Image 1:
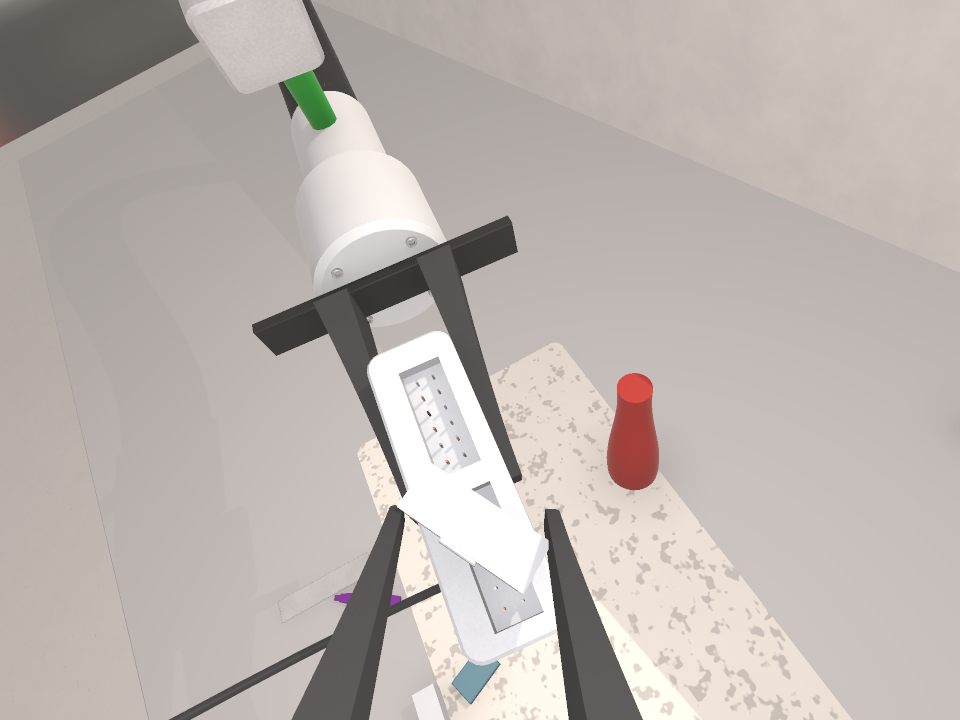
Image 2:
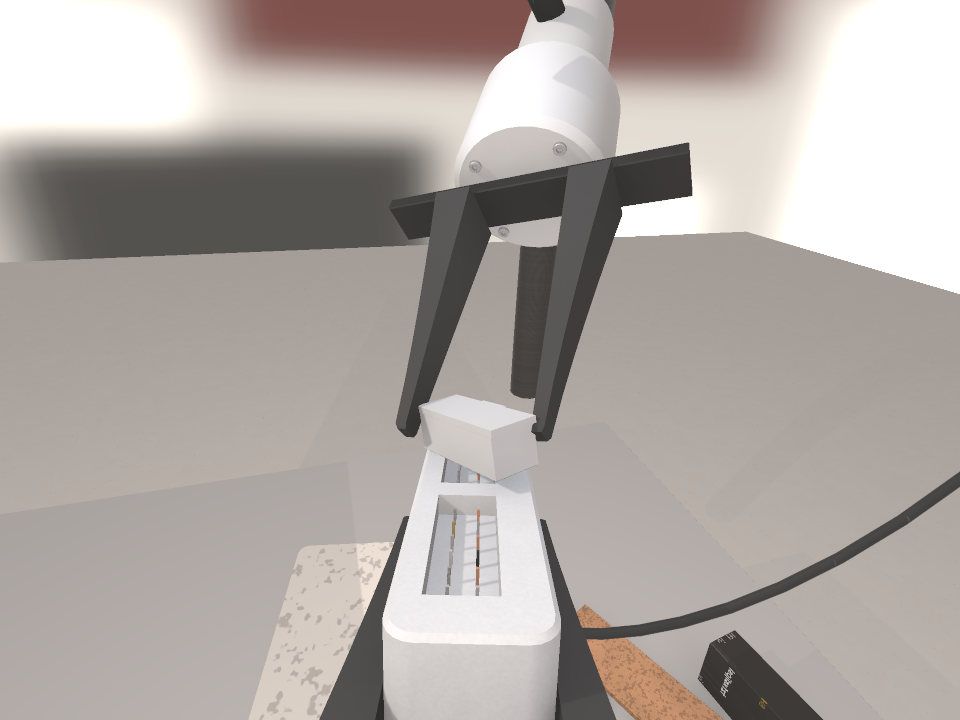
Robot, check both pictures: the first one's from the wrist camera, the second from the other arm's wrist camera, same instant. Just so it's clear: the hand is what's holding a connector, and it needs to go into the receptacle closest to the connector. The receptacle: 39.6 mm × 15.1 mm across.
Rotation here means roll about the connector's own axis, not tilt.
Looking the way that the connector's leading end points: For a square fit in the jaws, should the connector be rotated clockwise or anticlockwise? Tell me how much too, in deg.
32 degrees anticlockwise
